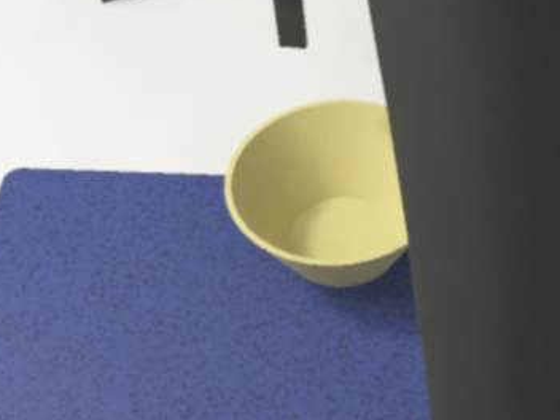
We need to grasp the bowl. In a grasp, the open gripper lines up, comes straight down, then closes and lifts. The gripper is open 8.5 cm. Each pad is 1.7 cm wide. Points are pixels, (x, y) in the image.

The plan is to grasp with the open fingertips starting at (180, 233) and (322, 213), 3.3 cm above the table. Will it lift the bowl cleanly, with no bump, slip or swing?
No
